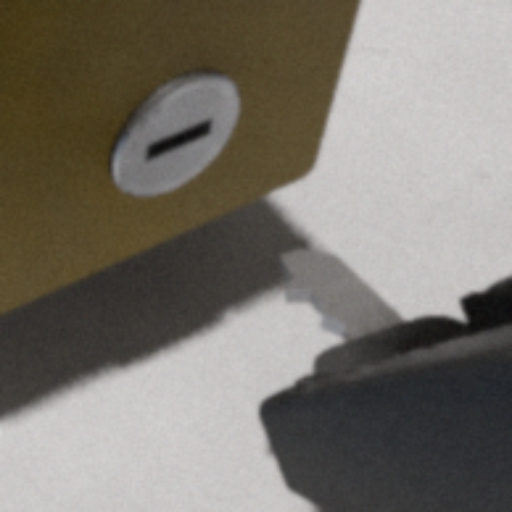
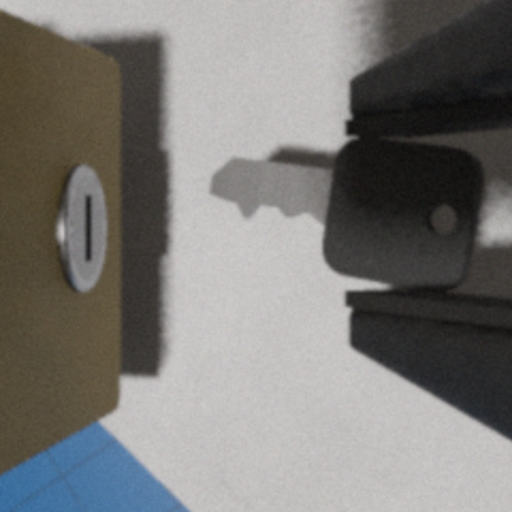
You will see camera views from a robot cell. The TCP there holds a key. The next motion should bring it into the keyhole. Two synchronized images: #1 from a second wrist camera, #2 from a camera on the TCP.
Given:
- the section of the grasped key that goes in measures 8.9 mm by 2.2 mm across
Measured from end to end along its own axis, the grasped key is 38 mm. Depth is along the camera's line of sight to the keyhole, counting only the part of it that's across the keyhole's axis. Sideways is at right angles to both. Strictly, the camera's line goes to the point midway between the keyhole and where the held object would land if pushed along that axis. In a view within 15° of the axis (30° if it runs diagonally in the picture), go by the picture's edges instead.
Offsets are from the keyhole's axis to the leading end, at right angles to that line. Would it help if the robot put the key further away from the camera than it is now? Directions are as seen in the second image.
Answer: No

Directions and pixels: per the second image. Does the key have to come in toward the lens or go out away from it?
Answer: in

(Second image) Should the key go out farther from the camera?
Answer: No

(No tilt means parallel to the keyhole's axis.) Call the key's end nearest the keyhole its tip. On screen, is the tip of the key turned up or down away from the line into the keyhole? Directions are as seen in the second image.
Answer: up

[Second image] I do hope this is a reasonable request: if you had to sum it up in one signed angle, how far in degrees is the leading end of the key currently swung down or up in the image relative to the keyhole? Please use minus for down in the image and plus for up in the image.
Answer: +9°

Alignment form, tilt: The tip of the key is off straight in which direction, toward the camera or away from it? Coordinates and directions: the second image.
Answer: The tip is off straight by 15° away from the camera.

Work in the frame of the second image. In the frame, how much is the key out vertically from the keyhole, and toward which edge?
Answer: 6.4 mm, toward the top edge

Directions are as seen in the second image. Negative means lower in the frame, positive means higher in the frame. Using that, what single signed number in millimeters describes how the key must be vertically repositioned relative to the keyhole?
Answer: -6.4 mm
